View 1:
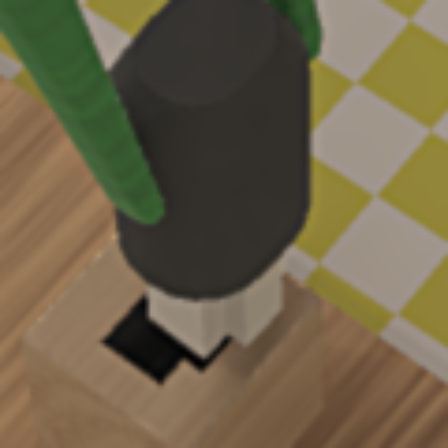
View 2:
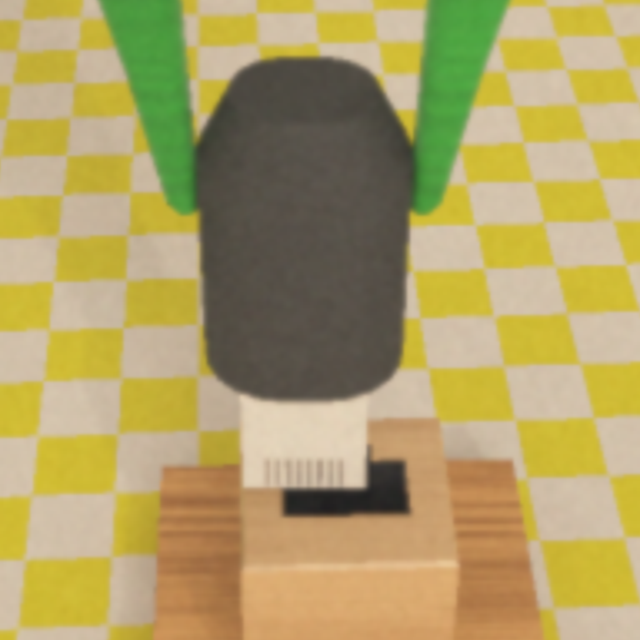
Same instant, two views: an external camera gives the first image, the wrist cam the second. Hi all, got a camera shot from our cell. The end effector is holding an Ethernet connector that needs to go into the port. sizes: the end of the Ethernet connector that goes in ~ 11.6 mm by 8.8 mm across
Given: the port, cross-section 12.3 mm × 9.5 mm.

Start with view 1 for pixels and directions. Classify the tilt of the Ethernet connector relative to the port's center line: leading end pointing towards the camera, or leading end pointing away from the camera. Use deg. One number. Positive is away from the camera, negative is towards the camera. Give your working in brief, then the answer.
If it were straight, the Ethernet connector would be seen about 28° from end-on
It's seen about 28° from end-on
Its back end leans 28 - 28 = 0°
Answer: 0
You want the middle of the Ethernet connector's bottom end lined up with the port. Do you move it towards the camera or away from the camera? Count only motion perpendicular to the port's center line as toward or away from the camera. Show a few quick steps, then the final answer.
View 1: leading end at (218, 295), port at (172, 316)
View 2: leading end at (304, 463), port at (345, 488)
Let g be the gap along the axis, d the offset away from view 1's camera, and s the offset to the right in view 1
s ≈ 4.4 mm
In view 1 it looks 1.6 mm out along the axis: 0.46 g + 0.89 d - 0.01 s = 1.6
In view 2 it looks 2.3 mm out along the axis: 0.68 g - 0.53 d + 0.51 s = 2.3
Solving: g = 1.1 mm, d = 1.3 mm
Answer: towards
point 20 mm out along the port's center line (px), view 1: (164, 210)
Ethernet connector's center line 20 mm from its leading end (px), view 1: (212, 188)
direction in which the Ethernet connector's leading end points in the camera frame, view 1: [0.00, 0.57, 0.82]
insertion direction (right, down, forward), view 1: [0.00, 0.57, 0.82]
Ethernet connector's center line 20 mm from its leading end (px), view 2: (304, 309)
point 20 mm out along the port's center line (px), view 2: (348, 335)
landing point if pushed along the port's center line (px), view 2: (304, 471)
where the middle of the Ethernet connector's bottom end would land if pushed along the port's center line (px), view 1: (218, 301)
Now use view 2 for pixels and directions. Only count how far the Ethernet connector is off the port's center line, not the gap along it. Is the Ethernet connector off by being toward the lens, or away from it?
Away from the lens, 2.2 mm.
